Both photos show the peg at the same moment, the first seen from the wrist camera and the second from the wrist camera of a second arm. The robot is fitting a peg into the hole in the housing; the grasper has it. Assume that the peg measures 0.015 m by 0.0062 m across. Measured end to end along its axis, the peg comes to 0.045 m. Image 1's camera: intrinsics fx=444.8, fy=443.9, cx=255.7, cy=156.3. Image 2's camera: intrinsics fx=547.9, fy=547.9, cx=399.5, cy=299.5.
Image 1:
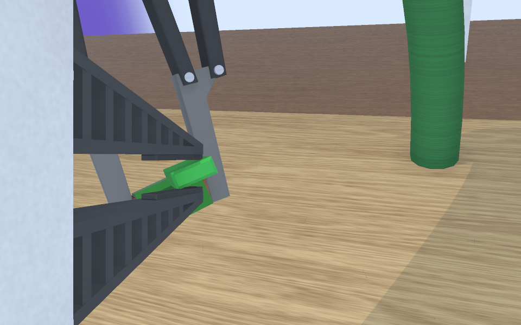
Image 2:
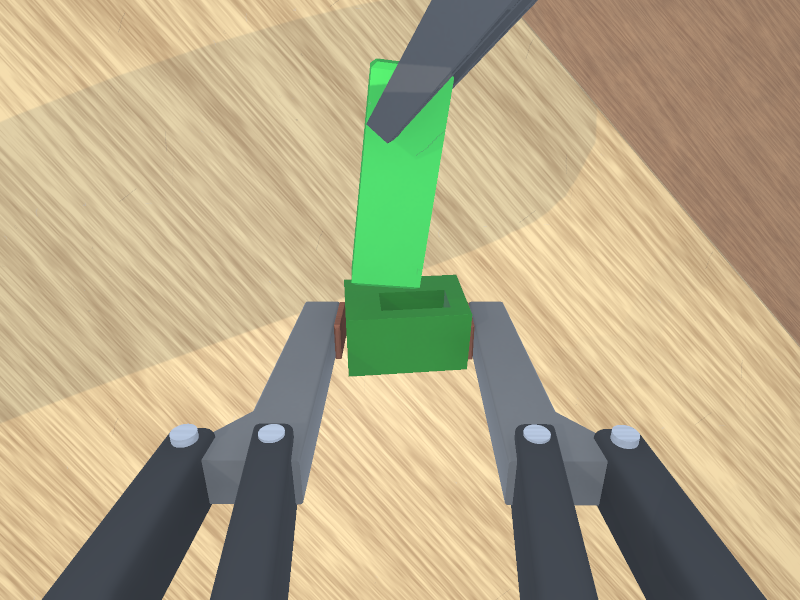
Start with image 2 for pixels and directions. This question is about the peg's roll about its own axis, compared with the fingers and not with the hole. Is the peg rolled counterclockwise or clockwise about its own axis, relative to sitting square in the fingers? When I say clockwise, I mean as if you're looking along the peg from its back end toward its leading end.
Counterclockwise
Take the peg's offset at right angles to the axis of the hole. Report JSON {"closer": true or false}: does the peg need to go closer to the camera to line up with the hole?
{"closer": false}
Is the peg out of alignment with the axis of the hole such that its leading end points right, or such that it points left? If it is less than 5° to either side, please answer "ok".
Left
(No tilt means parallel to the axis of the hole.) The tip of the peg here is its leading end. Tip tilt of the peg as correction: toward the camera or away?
As correction, the tip should be tilted 2° away from the camera.
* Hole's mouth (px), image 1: [169, 196]
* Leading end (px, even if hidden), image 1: [181, 169]
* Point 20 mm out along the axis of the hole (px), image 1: [177, 197]
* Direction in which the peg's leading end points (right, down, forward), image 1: [-0.26, 0.00, 0.97]
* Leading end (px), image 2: [384, 282]
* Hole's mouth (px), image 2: [413, 300]
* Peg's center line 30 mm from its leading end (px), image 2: [401, 148]
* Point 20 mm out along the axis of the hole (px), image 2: [416, 226]
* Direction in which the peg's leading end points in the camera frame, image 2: [-0.12, 0.86, 0.50]
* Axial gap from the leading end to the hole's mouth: 11 mm
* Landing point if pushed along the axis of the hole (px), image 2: [384, 322]
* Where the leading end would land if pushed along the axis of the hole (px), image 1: [177, 170]
